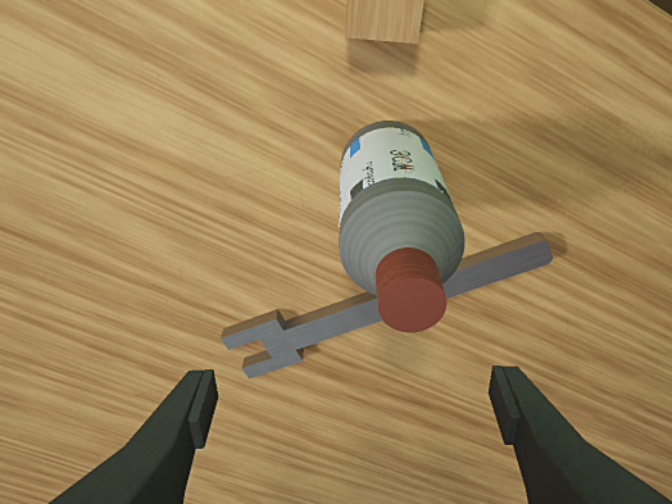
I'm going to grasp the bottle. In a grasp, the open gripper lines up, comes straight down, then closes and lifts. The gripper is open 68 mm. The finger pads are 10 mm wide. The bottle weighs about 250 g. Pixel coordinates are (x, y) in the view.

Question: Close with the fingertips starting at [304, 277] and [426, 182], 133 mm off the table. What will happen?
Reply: The fingers miss it, and close on air.
